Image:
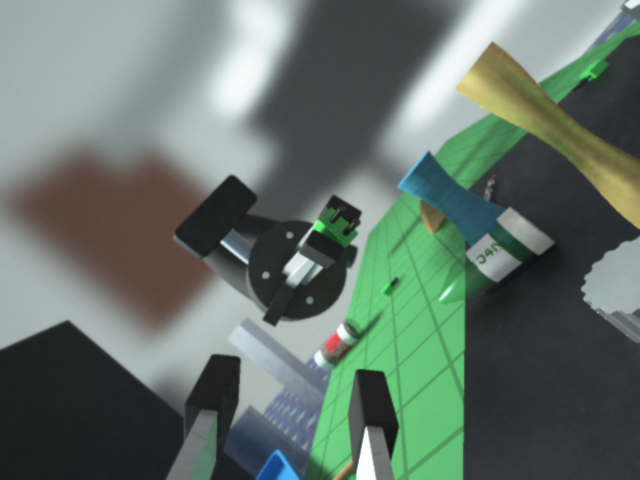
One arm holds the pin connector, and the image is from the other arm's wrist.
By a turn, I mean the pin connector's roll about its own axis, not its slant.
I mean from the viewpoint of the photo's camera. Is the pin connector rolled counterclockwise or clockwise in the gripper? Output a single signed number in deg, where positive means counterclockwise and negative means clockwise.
-14
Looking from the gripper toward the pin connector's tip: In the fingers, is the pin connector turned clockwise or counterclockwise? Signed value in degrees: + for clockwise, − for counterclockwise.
-14
